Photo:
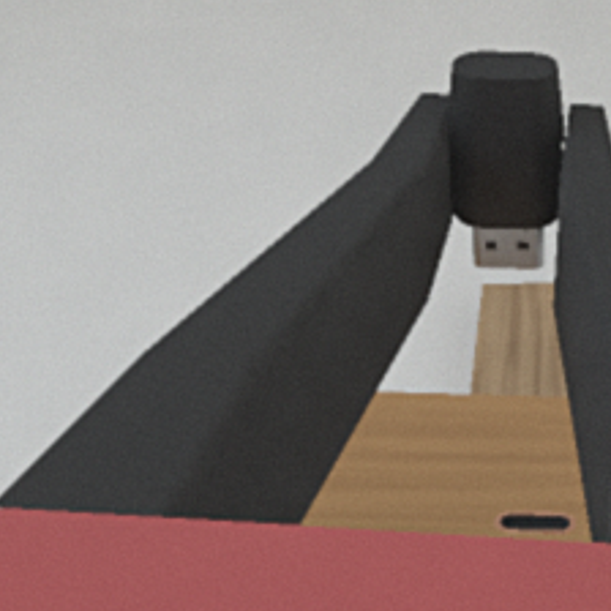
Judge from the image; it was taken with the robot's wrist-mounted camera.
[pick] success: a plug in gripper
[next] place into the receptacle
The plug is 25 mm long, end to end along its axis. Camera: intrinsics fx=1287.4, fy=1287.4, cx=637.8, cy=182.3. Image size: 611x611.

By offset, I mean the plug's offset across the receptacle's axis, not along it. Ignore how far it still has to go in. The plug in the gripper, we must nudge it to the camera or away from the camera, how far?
To the camera, 4.2 mm.
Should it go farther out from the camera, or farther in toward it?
Farther in toward the camera, 4.2 mm.
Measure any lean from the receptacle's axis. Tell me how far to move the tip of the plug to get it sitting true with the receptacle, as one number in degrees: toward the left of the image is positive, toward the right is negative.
3.0°
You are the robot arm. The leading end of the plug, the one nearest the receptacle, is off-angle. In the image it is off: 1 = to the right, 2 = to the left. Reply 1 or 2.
1
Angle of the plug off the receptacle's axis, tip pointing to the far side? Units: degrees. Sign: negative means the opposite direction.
5.2
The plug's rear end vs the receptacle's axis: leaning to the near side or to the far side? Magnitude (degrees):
near side, 5.2°
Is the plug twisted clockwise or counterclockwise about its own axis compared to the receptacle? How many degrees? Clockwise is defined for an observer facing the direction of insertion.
clockwise, 3.3°
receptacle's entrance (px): (535, 522)
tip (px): (508, 264)
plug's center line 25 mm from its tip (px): (504, 65)
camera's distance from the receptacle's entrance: 16.5 cm
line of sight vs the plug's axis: 58.0°
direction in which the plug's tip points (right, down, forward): [-0.03, 0.88, 0.48]
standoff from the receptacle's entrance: 33.4 mm
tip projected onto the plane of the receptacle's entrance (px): (498, 500)
